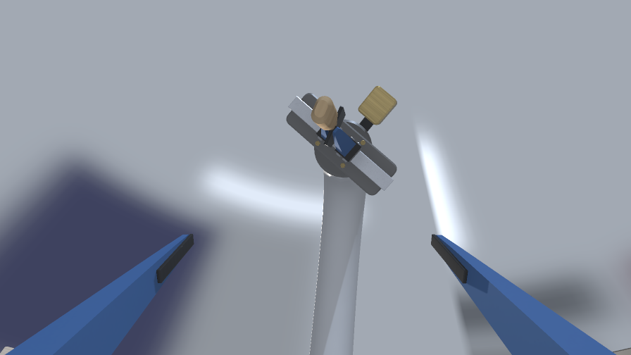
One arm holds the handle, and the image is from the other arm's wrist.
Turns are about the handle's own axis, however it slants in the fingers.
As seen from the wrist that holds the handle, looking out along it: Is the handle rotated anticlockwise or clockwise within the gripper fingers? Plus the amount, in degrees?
17° clockwise
